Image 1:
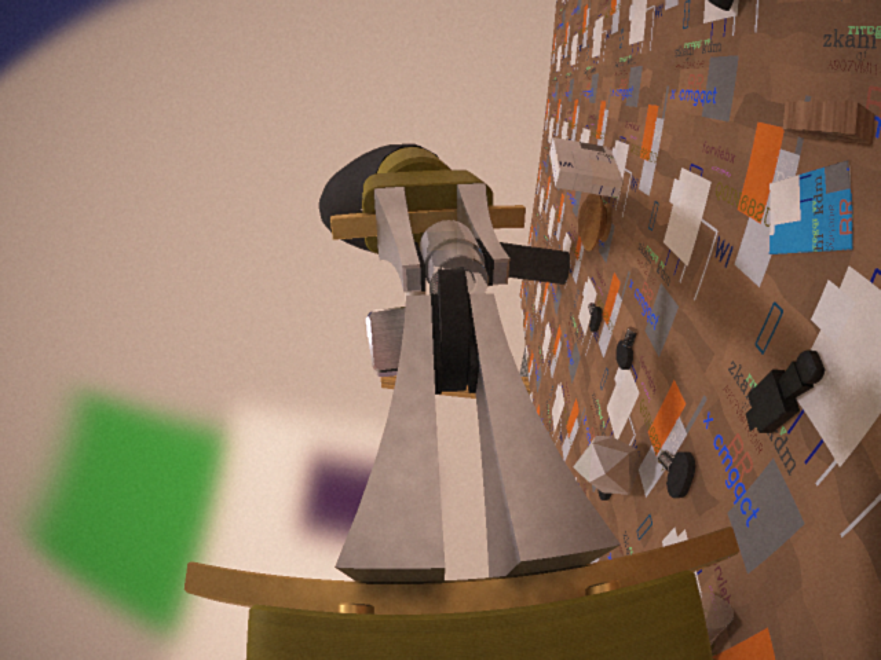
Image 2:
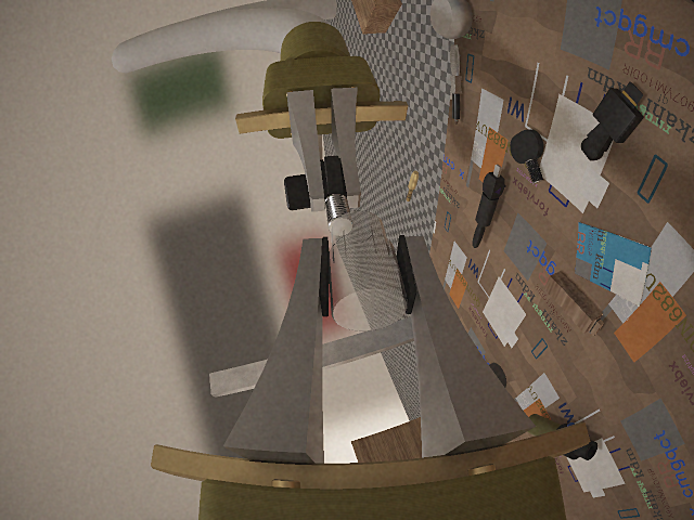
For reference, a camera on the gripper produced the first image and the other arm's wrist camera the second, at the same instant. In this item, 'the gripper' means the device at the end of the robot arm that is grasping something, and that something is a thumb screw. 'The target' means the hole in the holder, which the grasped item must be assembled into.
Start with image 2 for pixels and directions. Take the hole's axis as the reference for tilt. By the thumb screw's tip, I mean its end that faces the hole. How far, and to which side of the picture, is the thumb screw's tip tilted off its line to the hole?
3° to the right
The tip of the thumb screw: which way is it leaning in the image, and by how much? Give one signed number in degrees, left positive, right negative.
-3°
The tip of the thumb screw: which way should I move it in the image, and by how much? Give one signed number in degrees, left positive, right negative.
3°
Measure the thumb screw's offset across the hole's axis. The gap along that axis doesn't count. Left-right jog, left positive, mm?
-6 mm
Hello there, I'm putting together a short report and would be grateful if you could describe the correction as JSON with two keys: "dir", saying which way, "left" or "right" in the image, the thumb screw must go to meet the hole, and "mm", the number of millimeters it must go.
{"dir": "right", "mm": 6}
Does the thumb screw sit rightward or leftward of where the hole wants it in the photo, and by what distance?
Leftward, 6 mm
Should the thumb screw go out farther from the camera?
No
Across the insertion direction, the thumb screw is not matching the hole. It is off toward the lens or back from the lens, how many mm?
Back from the lens, 4 mm.
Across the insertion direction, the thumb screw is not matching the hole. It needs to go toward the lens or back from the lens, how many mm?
Toward the lens, 4 mm.
